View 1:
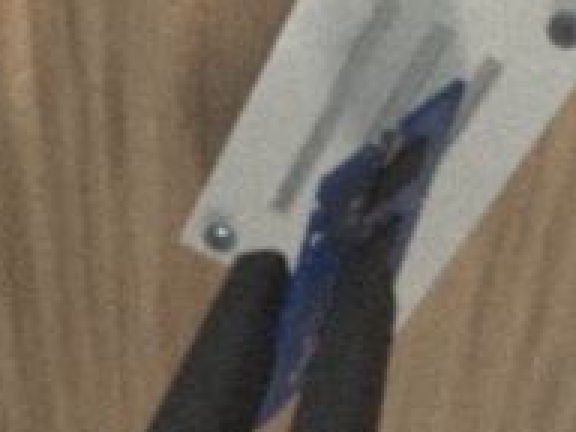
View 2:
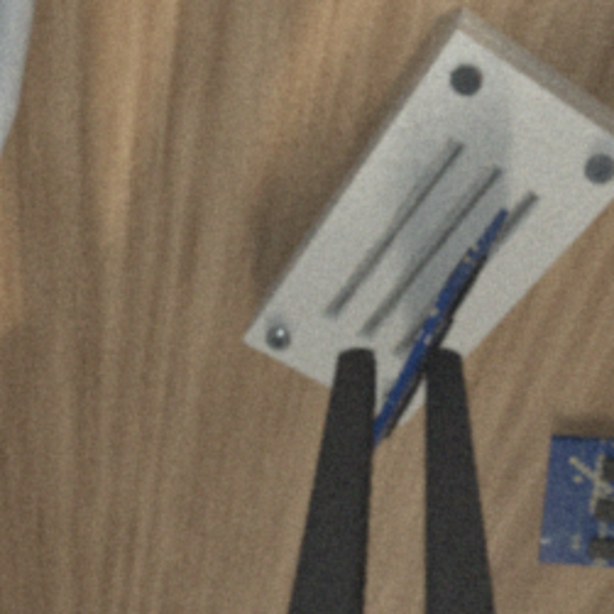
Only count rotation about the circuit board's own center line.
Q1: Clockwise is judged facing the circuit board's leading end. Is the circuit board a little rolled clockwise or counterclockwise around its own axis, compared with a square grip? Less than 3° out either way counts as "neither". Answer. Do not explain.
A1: Counterclockwise

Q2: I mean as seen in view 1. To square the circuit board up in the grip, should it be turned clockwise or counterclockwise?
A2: Counterclockwise

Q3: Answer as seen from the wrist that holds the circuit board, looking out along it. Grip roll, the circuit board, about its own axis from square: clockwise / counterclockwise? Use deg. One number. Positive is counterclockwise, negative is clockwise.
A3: -24
